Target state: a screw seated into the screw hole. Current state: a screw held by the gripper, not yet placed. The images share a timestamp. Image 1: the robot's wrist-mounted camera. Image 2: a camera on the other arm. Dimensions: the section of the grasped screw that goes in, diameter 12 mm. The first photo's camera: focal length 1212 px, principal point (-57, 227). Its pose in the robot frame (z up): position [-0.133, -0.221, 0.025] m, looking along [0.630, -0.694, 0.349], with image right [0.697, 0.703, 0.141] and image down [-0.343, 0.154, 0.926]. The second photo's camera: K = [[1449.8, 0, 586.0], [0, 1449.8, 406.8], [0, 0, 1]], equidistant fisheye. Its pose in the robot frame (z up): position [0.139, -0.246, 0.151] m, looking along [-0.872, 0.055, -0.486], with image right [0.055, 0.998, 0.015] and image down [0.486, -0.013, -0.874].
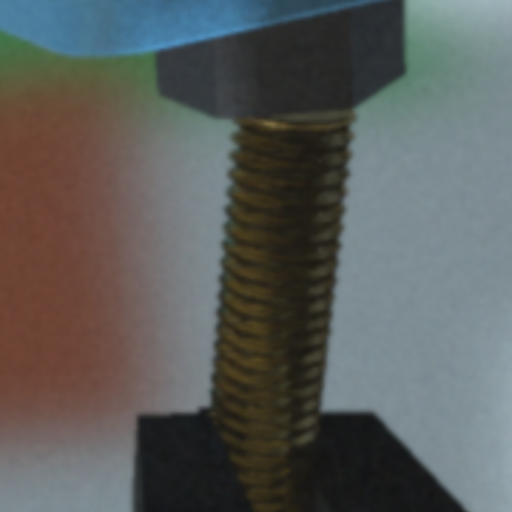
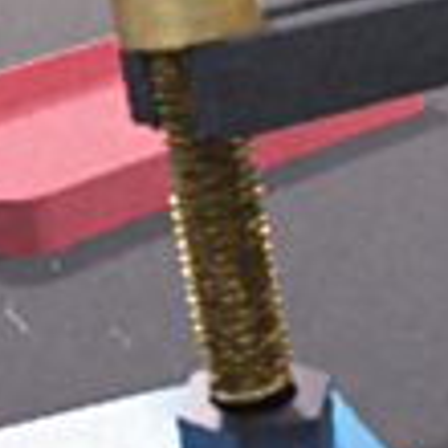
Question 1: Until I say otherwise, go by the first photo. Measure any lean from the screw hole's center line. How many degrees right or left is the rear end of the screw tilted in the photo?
8° left.

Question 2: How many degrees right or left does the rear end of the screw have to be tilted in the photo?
8° right.

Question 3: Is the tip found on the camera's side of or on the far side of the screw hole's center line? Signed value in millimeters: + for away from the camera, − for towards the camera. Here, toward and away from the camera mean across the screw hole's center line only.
1.9

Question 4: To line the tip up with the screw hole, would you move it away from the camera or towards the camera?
Towards

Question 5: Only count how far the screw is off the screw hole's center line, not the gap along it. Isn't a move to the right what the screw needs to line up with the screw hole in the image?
No

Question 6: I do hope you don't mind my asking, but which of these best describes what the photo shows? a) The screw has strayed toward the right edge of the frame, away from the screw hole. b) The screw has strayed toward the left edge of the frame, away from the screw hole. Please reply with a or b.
a
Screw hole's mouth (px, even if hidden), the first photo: (279, 85)
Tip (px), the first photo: (294, 106)
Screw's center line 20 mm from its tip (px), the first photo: (275, 294)
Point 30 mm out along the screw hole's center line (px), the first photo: (291, 363)
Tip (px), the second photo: (250, 384)
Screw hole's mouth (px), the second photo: (253, 394)
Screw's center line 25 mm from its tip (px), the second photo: (218, 205)
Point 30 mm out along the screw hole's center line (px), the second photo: (233, 186)
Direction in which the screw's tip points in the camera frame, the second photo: [0.09, 0.91, 0.41]
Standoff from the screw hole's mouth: 2.7 mm
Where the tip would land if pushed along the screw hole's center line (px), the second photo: (252, 402)
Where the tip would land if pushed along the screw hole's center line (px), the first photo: (293, 78)

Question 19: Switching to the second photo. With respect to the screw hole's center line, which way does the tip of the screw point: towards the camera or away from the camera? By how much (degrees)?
6° towards

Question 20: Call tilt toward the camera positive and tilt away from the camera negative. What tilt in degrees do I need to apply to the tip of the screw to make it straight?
-6°

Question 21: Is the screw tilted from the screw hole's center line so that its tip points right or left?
Right
